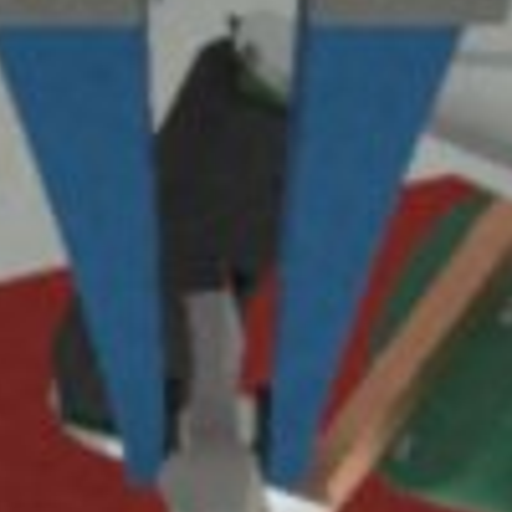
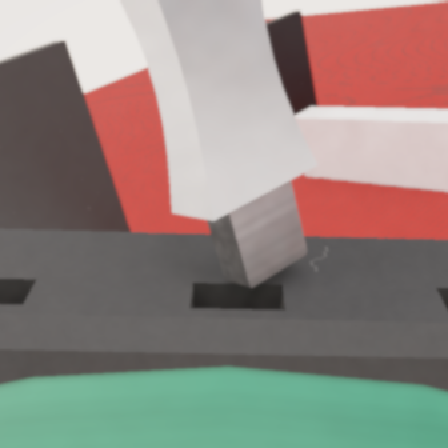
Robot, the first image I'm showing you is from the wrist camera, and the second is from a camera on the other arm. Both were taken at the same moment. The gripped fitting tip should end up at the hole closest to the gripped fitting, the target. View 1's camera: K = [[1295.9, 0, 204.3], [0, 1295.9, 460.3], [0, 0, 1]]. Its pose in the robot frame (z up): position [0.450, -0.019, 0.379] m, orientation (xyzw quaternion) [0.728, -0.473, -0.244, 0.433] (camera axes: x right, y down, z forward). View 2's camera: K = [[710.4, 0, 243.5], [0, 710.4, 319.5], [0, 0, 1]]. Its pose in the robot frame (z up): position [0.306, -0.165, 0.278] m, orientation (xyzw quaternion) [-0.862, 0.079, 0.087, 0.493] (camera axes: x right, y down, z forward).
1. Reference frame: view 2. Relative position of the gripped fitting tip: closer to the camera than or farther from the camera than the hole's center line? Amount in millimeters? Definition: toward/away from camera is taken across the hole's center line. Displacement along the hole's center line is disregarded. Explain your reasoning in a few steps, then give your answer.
View 2: tip at (266, 267), hole at (237, 296)
View 1: tip at (215, 275), hole at (227, 290)
Let g be the gap along the axis, d the offset away from view 2's camera, and s the offset to the right in view 2
s ≈ 2.8 mm
In view 2 it looks 3.0 mm out along the axis: 0.88 g + 0.47 d - 0.01 s = 3.0
In view 1 it looks -2.9 mm out along the axis: 0.64 g - 0.51 d - 0.57 s = -2.9
Solving: g = 1.2 mm, d = 4.1 mm
Answer: 4.1 mm farther
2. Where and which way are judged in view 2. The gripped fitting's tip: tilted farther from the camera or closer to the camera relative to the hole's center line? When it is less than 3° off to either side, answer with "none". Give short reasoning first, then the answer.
If it were straight, the gripped fitting would be seen about 64° from end-on
It's seen about 66° from end-on
Its rear end leans 66 - 64 = 2° farther from the camera, so its tip points closer to the camera
Answer: none
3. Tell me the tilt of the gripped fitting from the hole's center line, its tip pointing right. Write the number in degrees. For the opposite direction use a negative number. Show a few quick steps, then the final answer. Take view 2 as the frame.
Tip at (266, 267)
20 mm back along its center line: (213, 70)
If it were straight, that would be at (276, 64)
The difference has a component of 62.8 px left
At about 11.17 px/mm, that's 62.8 / 11.17 = 5.6 mm
Its rear end leans asin(5.6 / 20) = 16° that way, so its tip points right
Answer: +16
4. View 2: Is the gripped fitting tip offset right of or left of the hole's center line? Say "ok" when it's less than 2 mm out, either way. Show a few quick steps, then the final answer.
Tip at (266, 267), hole at (237, 296)
Gap along the axis ≈ 1.3 mm
Pushed straight in, it lands at (266, 278)
Its miss has a component of 28.0 px right
Scale that way ≈ 9.87 px/mm
Offset = 28.0 / 9.87 = 2.8 mm
Answer: Right
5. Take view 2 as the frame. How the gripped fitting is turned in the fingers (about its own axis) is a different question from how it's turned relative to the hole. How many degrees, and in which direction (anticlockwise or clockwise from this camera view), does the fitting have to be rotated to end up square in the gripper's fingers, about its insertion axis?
12°, clockwise
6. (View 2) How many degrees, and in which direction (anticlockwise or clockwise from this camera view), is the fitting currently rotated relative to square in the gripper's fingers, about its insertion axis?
12°, anticlockwise
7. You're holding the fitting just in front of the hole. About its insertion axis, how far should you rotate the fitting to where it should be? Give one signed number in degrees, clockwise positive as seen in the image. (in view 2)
+40°
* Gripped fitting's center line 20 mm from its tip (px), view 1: (216, 377)
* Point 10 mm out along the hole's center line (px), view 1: (238, 329)
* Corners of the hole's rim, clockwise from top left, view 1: (225, 265), (254, 274), (229, 315), (201, 307)
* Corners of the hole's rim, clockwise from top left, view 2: (192, 282), (282, 284), (285, 310), (189, 308)
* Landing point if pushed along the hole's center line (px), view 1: (214, 270)
